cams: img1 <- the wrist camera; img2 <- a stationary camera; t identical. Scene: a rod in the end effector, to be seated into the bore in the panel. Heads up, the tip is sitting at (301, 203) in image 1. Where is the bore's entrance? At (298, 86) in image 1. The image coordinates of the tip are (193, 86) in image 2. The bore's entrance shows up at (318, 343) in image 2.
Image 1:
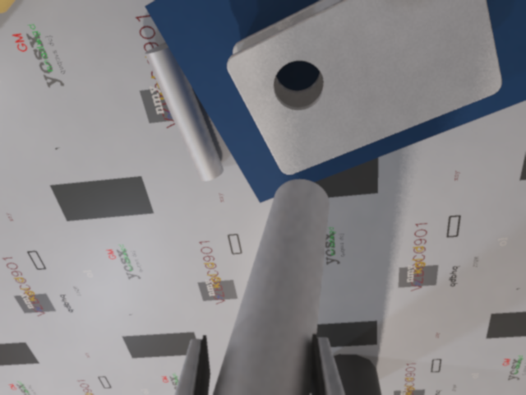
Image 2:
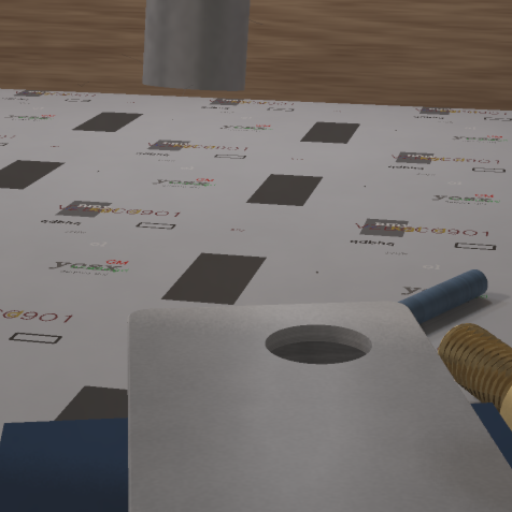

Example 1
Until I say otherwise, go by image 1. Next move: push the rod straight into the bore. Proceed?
Not yet. Tilt the rod's back end 8° to the right, pivoting on its tip. Shift the rod 1.3 mm to the right and 21.7 mm toward the viewer. Then slide it straight in.
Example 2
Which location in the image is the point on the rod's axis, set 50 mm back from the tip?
(273, 337)
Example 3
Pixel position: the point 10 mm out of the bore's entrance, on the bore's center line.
(299, 95)
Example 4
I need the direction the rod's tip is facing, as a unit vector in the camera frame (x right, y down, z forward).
[0.17, -0.52, 0.84]
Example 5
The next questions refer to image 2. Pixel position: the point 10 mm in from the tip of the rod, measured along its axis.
(197, 24)
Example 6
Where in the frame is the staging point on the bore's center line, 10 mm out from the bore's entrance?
(319, 287)
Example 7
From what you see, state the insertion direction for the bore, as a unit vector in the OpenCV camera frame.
[0.00, 0.96, 0.30]
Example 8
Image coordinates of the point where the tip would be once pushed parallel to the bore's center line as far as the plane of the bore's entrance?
(196, 328)
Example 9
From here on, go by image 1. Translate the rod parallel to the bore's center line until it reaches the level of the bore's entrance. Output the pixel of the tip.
(298, 142)
